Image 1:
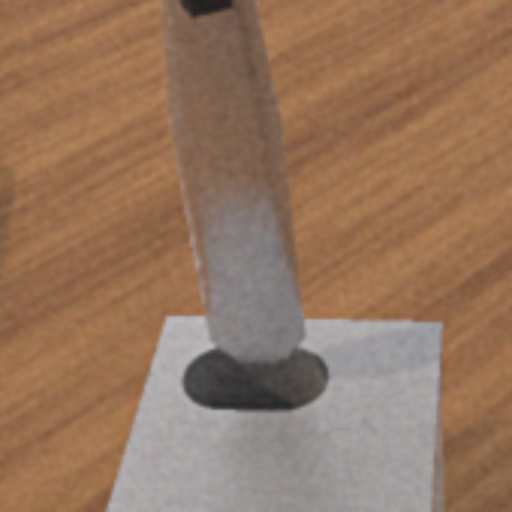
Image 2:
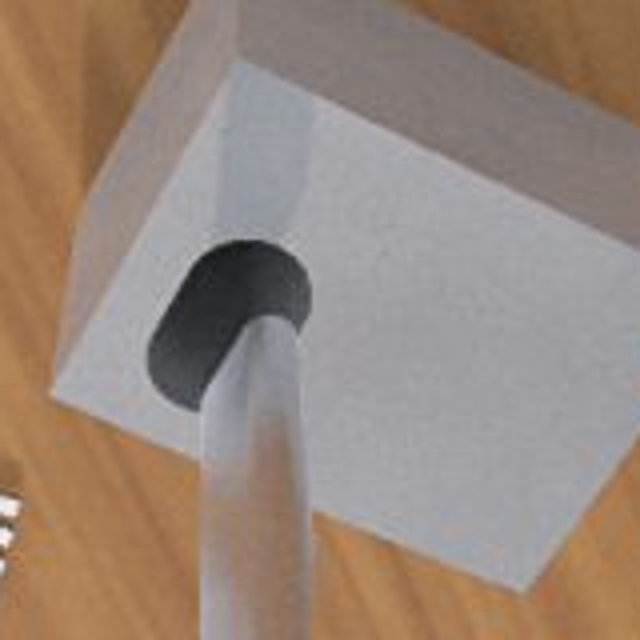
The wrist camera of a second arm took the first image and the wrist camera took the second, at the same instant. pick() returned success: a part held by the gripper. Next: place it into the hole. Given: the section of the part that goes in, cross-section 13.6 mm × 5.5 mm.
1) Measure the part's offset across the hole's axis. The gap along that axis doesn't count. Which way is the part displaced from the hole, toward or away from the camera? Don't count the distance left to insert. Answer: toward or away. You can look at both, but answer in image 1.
toward
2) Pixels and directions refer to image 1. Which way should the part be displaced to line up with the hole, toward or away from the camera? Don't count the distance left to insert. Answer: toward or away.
away
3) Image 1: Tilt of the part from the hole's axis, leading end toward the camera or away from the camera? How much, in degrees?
0°
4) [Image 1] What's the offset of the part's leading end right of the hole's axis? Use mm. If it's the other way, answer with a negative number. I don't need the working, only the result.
1
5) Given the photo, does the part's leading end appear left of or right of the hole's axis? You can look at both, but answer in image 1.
right
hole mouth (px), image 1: (255, 377)
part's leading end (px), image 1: (260, 355)
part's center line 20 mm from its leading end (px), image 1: (244, 245)
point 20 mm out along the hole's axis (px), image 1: (239, 273)
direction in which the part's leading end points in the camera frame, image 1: [0.01, 0.73, 0.68]
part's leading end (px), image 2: (248, 352)
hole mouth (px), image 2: (228, 328)
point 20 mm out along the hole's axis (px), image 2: (229, 433)
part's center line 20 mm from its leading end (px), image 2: (252, 462)
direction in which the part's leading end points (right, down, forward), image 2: [0.00, -0.32, 0.95]
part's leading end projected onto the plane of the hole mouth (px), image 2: (247, 323)
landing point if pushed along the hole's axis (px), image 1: (264, 384)
